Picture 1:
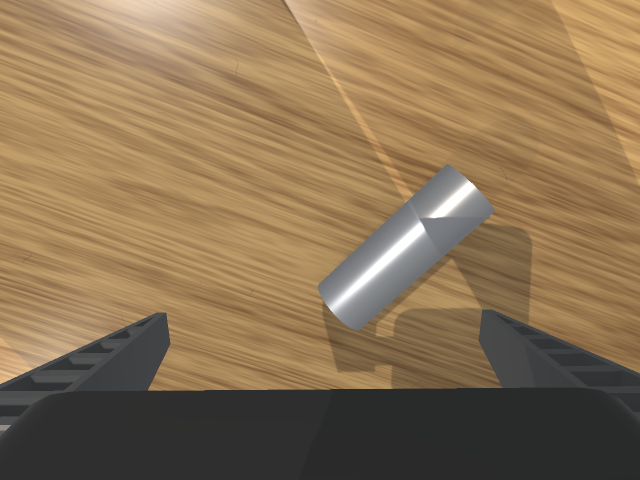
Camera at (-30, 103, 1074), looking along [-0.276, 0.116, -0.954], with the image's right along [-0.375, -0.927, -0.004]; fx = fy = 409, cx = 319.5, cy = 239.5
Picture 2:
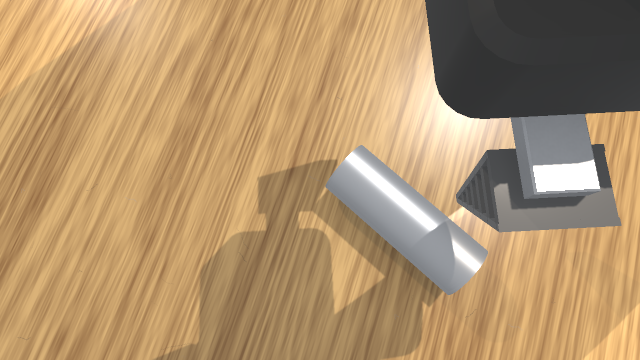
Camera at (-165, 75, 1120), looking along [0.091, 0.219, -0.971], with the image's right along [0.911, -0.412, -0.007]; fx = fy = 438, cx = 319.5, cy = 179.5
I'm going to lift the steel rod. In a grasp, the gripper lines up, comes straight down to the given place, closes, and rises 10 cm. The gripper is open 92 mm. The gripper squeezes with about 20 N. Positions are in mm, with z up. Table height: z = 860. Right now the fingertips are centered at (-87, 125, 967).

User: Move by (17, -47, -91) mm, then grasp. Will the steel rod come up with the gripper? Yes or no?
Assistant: No

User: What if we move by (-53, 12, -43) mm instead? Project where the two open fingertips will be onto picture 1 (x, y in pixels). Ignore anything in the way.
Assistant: (237, 388) and (449, 386)

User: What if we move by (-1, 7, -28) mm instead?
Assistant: (180, 299) and (433, 296)

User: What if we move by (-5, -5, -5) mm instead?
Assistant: (195, 329) and (494, 327)

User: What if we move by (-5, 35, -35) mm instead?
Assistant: (126, 322) and (362, 320)

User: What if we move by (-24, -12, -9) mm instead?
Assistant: (243, 362) and (523, 359)

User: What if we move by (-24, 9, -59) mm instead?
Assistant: (222, 313) and (425, 311)

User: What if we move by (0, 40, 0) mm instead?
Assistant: (52, 371) and (352, 369)
